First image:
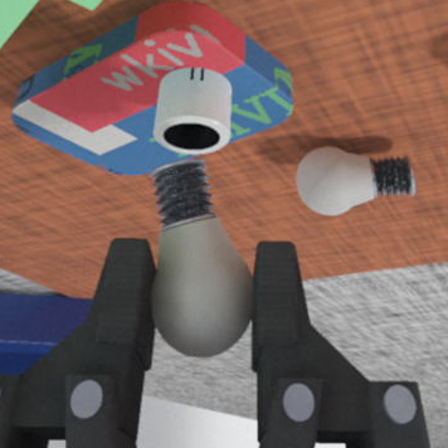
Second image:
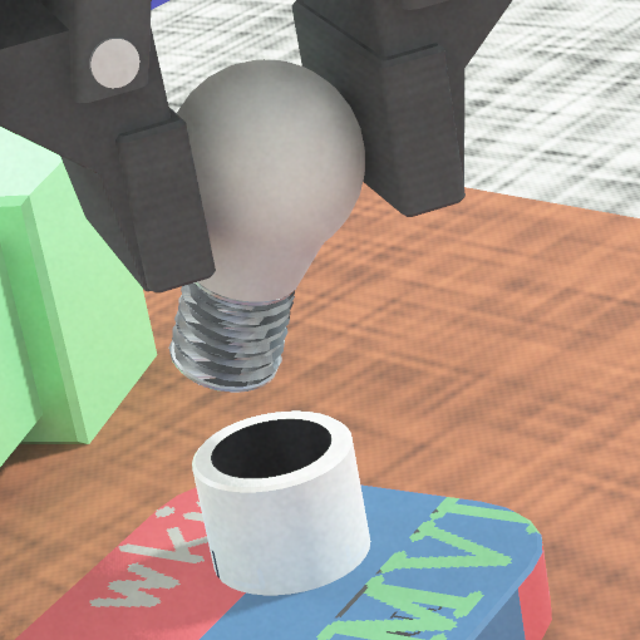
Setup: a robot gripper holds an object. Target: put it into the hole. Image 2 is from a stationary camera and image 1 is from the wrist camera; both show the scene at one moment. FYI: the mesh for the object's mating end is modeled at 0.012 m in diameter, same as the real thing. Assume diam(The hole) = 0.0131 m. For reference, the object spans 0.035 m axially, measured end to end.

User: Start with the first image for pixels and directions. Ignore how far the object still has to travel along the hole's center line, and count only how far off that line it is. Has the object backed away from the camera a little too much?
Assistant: No
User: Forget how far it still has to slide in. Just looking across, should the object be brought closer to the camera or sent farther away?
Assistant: farther away
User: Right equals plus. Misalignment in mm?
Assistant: -2 mm
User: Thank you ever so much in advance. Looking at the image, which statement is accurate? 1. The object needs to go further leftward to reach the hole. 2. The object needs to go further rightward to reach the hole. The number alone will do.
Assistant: 2
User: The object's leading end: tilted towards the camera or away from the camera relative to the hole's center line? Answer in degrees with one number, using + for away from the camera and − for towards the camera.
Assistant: -15
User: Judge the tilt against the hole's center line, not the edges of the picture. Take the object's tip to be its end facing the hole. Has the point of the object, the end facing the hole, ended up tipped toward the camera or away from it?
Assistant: Toward the camera
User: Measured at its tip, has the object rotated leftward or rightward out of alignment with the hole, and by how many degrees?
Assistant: Leftward, 17°
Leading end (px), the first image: (177, 165)
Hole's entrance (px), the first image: (191, 137)
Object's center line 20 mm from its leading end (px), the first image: (198, 268)
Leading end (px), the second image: (223, 361)
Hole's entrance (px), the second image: (271, 448)
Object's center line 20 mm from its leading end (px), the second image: (256, 202)
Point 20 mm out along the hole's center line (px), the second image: (237, 277)
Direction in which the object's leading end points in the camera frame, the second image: [-0.16, 0.77, 0.62]
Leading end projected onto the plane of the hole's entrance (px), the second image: (239, 436)
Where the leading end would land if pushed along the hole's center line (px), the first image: (181, 126)
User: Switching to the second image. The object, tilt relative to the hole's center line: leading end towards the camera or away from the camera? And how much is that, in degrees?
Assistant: 13° away
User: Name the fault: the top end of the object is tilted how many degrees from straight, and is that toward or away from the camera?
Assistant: 13 degrees toward the camera
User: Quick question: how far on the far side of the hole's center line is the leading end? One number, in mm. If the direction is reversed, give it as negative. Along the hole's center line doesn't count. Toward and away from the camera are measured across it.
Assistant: 4
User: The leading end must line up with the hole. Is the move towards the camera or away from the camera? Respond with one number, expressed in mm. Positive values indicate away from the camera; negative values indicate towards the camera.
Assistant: -4
